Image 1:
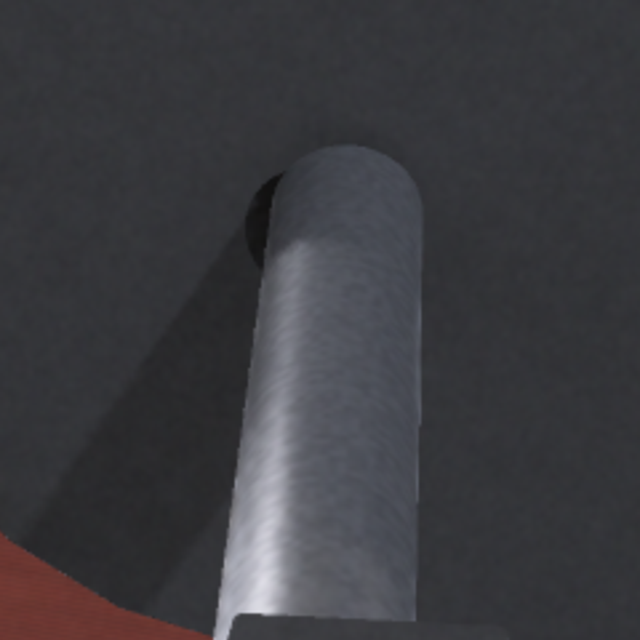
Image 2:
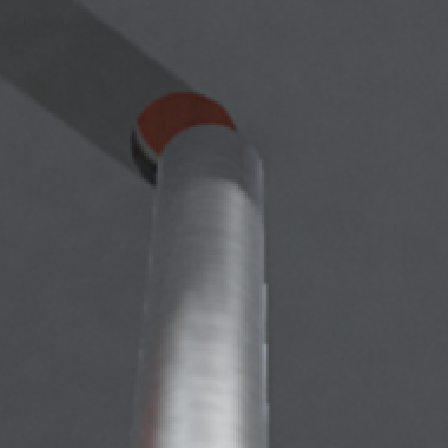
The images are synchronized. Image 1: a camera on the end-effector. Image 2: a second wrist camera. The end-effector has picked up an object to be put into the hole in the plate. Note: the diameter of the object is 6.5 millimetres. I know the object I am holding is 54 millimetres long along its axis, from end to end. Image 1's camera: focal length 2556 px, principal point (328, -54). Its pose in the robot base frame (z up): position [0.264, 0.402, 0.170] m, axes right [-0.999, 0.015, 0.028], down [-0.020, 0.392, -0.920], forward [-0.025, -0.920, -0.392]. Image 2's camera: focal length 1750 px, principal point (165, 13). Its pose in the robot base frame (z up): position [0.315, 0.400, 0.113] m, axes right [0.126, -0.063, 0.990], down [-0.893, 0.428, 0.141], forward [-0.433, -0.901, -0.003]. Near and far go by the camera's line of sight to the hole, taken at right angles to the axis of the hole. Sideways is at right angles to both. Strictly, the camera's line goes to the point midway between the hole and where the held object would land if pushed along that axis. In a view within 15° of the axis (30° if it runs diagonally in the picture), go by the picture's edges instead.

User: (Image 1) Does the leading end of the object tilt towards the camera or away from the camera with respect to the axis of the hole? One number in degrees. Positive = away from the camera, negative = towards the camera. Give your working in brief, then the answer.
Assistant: Leading end at (347, 213)
20 mm back along its center line: (326, 480)
If it were straight, that would be at (220, 475)
The difference has a component of 37.2 px towards the camera
At about 22.82 px/mm, that's 37.2 / 22.82 = 1.6 mm
Its rear end leans asin(1.6 / 20) = 5° that way, so its leading end points away from the camera
Answer: 5
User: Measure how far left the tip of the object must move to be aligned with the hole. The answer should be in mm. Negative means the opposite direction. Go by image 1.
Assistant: 0.6
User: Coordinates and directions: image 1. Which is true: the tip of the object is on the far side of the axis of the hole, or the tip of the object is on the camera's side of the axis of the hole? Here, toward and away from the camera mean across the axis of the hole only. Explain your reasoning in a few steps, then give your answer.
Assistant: Image 1: leading end at (347, 213), hole at (319, 236)
Image 2: leading end at (210, 172), hole at (184, 144)
Let g be the gap along the axis, d the offset away from image 1's camera, and s the offset to the right in image 1
s ≈ 0.6 mm
In image 1 it looks -1.4 mm out along the axis: 0.53 g + 0.85 d = -1.4
In image 2 it looks 1.7 mm across the axis (right is positive): -0.91 d - 0.42 s = 1.7
Solving: g = 0.8 mm, d = -2.1 mm
Answer: Camera's side
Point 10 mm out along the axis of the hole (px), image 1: (260, 356)
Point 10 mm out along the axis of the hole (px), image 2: (181, 191)
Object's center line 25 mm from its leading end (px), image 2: (200, 408)
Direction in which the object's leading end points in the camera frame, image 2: [0.04, -0.38, 0.93]
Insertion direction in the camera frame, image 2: [0.03, -0.19, 0.98]
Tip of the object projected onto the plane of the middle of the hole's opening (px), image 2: (210, 168)
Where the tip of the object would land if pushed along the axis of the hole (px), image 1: (351, 204)
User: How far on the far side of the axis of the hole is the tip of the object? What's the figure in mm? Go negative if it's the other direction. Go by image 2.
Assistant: 1.5
